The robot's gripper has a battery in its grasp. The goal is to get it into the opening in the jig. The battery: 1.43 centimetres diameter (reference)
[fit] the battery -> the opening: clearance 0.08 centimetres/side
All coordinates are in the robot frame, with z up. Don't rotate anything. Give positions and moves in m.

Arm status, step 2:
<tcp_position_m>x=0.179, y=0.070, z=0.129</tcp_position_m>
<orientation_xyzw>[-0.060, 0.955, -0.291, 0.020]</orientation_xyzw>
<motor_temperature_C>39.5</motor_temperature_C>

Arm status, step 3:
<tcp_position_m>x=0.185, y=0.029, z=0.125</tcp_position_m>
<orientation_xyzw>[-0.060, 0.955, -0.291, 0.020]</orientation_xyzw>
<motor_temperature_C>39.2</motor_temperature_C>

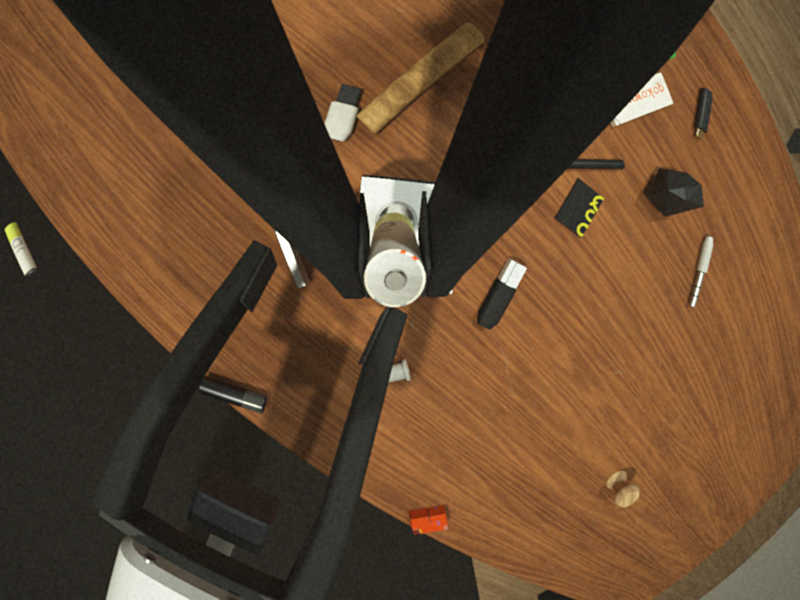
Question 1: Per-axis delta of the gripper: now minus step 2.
x=0.006, y=-0.041, z=-0.004
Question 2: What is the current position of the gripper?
x=0.185, y=0.029, z=0.125
